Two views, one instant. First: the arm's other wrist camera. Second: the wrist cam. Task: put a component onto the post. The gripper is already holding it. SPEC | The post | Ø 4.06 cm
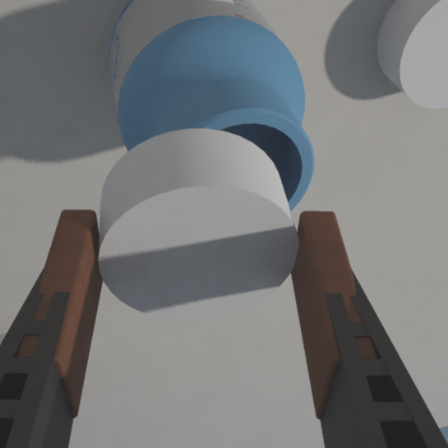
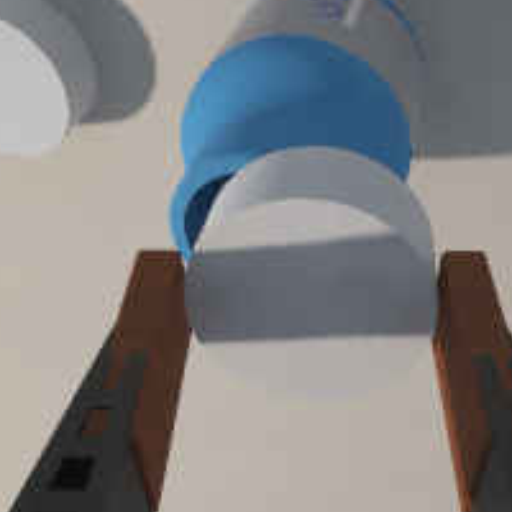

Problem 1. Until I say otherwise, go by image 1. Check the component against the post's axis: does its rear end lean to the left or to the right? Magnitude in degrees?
6 degrees left

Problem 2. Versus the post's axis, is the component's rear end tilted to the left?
yes

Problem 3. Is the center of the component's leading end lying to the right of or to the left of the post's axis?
left

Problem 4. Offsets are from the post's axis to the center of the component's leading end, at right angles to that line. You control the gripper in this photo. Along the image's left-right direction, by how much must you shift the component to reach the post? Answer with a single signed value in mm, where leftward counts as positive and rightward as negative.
-14 mm

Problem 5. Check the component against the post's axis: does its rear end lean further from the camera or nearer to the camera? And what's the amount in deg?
3 degrees further

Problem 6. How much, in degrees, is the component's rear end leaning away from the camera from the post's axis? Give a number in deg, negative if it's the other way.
3
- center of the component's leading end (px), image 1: [192, 203]
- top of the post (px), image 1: [240, 180]
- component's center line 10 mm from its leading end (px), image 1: [195, 231]
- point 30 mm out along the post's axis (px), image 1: [273, 258]
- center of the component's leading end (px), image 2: [318, 250]
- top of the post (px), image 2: [259, 240]
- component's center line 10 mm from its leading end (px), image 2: [313, 279]
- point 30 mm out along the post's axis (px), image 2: [218, 339]
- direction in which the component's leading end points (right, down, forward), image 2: [0.11, -0.61, 0.79]
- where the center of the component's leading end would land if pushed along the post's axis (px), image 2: [322, 238]
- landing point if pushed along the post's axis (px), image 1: [189, 194]

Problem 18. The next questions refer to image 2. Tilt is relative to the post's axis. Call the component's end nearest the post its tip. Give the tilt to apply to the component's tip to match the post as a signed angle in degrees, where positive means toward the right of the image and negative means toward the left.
+3°

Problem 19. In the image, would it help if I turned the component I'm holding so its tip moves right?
Yes
